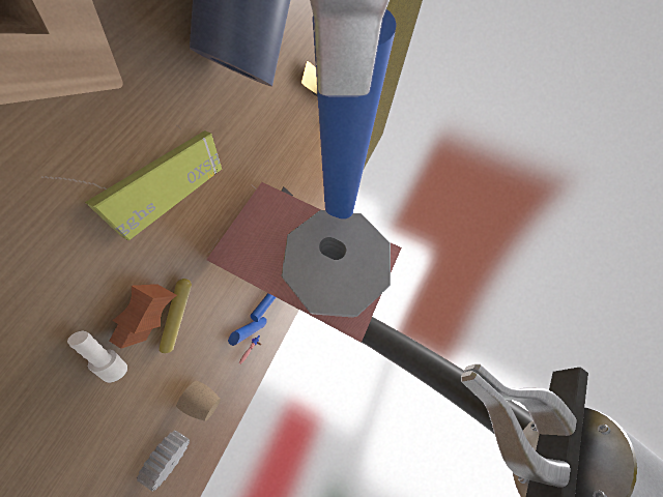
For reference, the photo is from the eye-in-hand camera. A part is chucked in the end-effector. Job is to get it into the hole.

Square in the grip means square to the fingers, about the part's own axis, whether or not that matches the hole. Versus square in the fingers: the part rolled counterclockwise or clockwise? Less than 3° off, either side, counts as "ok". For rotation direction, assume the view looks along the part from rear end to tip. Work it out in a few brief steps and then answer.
Across its tip, its midline runs from (325, 203) to (353, 212)
Square in the fingers, that would run from (324, 207) to (353, 207)
So it's rolled about 21° clockwise
=> Clockwise
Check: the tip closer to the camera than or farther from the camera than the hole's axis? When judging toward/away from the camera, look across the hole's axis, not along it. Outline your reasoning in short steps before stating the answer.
Tip at (339, 207), hole at (332, 248)
Gap along the axis ≈ 19.8 mm
Pushed straight in, it lands at (337, 219)
Its miss has a component of 29.2 px farther from the camera
Scale that way ≈ 1.18 px/mm
Offset = 29.2 / 1.18 = 24.7 mm
=> Farther
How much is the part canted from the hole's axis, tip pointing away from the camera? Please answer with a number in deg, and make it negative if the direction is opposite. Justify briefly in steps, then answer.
If it were straight, the part would be seen about 28° from end-on
It's seen about 25° from end-on
Its rear end leans 28 - 25 = 3° closer to the camera, so its tip points farther from the camera
=> 3
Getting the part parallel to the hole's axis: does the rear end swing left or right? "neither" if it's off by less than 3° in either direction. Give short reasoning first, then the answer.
Tip at (339, 207)
50 mm back along its center line: (342, 166)
If it were straight, that would be at (344, 160)
The difference has a component of 1.8 px left
At about 1.96 px/mm, that's 1.8 / 1.96 = 0.9 mm
Its rear end leans asin(0.9 / 50) = 1° that way, so its tip points right
=> neither
